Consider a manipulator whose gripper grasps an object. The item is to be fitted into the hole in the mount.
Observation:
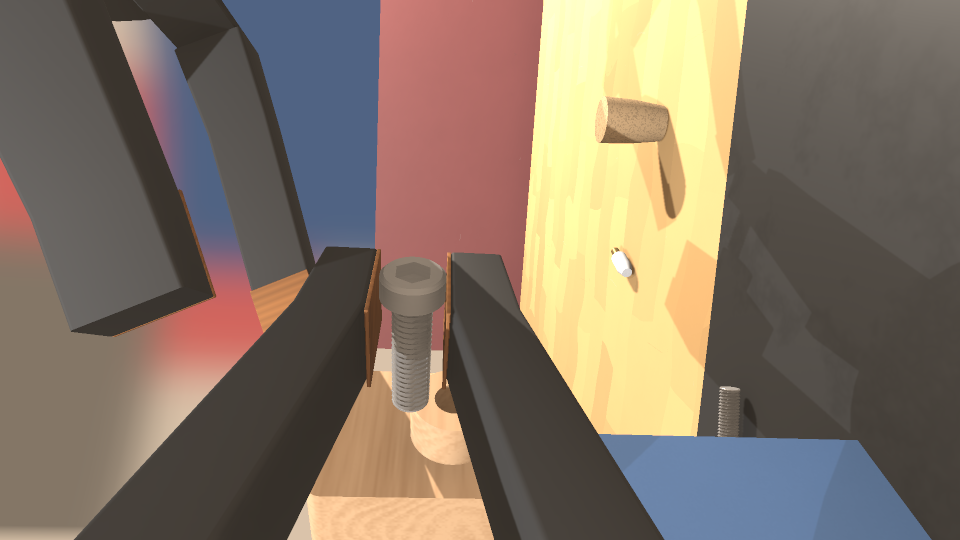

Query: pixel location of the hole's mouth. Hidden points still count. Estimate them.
(454,398)

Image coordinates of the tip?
(410,399)

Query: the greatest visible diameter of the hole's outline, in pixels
40 px

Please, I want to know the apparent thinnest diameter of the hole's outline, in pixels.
29 px

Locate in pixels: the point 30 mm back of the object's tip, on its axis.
(412,282)

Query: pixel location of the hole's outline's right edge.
(474,399)

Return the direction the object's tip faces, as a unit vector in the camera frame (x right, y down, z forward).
[-0.08, 0.84, 0.54]

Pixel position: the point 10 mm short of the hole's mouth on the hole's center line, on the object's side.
(457,364)

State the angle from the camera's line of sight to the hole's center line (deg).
45°

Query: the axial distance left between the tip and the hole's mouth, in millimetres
3.2 mm

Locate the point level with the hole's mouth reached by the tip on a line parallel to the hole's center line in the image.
(410,410)

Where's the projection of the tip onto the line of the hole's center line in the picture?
(455,388)

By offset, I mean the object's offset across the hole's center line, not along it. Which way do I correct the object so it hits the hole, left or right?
right

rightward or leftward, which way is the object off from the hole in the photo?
leftward

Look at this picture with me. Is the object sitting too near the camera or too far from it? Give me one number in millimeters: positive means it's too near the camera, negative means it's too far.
+3.8 mm
